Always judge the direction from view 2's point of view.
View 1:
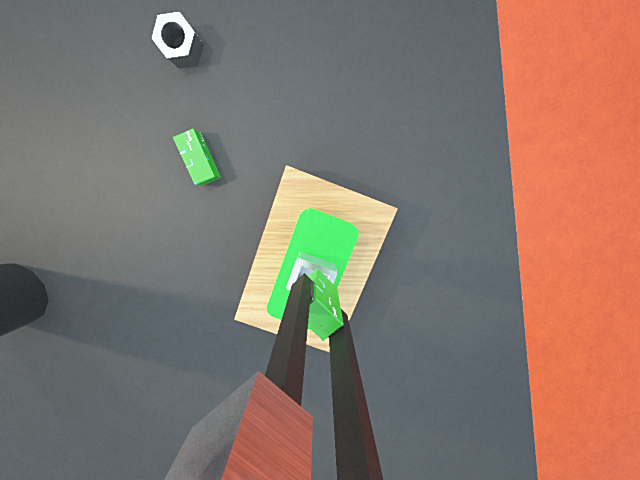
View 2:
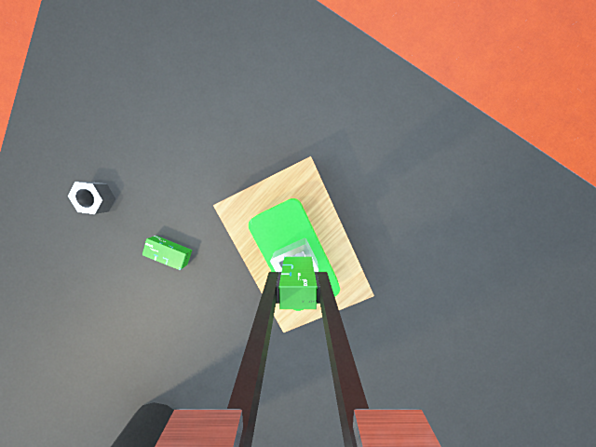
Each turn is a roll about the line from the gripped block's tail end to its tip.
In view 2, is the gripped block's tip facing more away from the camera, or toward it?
Away
